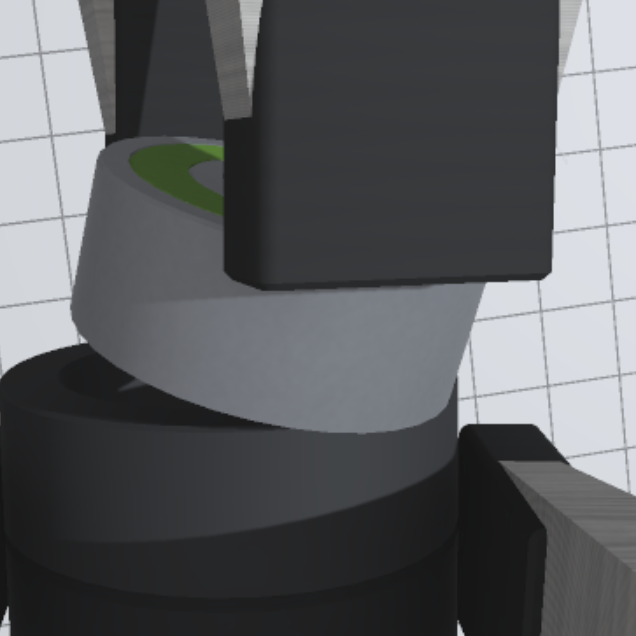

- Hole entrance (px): [225, 367]
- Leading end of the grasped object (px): [260, 337]
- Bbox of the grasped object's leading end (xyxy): [70, 267, 449, 433]
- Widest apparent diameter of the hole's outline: 338 px
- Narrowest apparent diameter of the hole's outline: 72 px
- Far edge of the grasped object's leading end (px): [264, 279]
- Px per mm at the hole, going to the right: 10.2
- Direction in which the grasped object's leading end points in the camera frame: [-0.20, 0.93, 0.31]
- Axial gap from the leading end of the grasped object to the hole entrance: 6 mm
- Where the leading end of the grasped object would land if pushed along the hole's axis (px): [262, 403]

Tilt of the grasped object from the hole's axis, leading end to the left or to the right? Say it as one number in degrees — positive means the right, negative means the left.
-14

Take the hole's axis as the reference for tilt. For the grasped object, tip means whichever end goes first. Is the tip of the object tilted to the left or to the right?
The tip is tilted to the left.

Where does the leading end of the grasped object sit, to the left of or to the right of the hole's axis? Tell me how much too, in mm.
3 mm right

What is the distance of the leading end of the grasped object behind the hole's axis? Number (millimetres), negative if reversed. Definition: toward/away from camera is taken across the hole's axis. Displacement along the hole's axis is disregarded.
-15

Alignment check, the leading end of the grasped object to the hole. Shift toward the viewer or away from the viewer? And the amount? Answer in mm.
15 mm away

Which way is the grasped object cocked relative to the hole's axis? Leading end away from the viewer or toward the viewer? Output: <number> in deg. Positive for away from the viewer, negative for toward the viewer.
11
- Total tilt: 18°
